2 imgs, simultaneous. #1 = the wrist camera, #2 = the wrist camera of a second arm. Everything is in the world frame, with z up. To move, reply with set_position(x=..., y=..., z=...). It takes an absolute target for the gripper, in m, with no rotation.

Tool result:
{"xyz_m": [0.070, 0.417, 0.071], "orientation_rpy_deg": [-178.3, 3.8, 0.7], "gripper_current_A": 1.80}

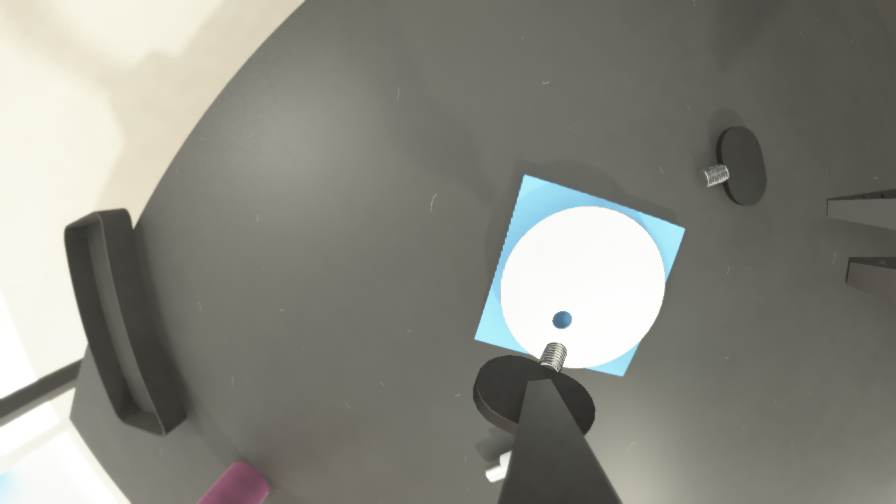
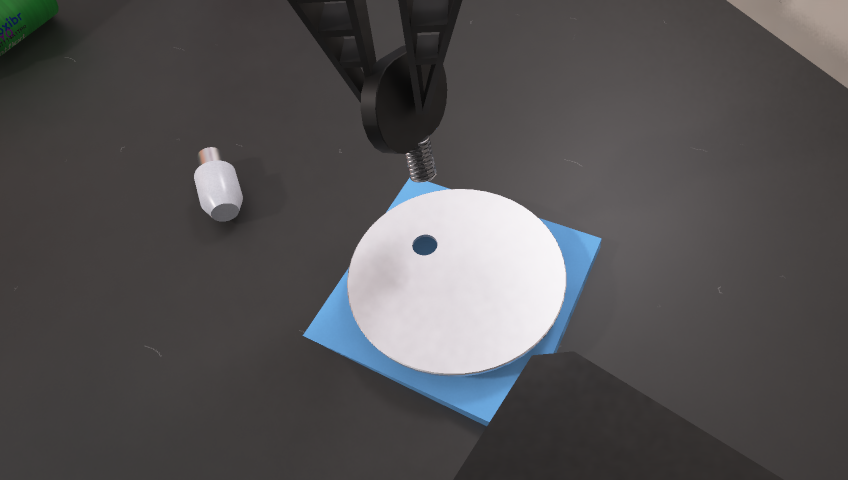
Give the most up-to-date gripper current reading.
1.80 A
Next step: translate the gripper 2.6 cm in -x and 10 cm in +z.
set_position(x=0.044, y=0.417, z=0.171)
